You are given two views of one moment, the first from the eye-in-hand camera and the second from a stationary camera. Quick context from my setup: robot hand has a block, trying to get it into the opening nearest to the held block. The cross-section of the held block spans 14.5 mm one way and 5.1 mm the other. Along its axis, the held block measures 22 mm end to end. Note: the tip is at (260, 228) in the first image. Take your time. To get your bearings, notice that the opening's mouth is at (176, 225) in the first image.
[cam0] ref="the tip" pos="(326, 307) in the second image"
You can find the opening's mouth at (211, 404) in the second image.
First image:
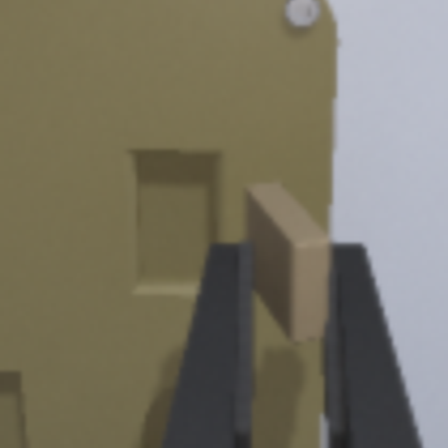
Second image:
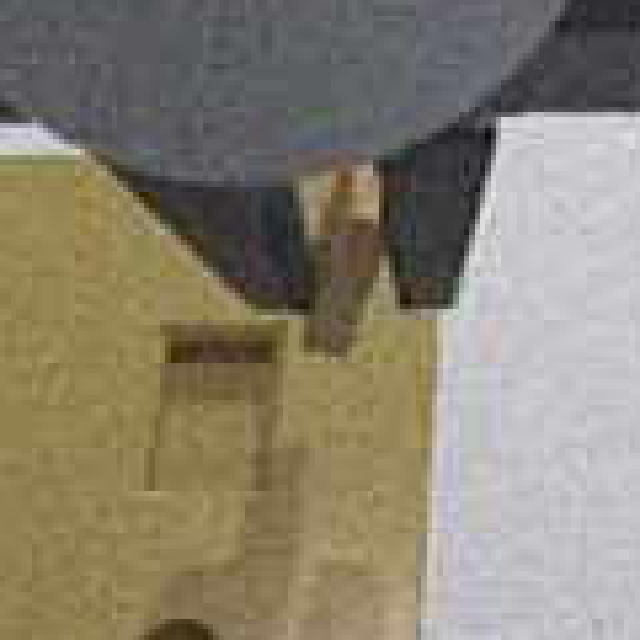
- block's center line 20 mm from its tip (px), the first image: (306, 286)
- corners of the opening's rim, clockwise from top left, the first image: (133, 158), (215, 159), (216, 288), (138, 287)
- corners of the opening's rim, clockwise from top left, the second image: (165, 330), (276, 330), (258, 482), (143, 482)
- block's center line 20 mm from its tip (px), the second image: (371, 185)
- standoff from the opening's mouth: 11.2 mm
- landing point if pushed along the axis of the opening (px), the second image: (332, 376)
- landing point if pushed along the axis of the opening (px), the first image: (260, 202)

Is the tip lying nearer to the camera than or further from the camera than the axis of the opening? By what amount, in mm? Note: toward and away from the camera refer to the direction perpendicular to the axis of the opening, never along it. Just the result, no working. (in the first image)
nearer, 5.4 mm

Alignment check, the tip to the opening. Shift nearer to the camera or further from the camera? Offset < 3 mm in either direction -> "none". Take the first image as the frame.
further

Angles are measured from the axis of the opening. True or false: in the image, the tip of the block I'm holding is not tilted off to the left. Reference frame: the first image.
False

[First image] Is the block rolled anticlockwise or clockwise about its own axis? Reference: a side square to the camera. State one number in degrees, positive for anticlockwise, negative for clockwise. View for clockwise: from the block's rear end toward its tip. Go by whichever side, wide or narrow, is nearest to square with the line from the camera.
-35

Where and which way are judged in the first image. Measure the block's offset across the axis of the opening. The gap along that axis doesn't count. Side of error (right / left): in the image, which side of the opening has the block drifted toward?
Right

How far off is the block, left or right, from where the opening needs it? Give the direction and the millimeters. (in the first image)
12.9 mm right
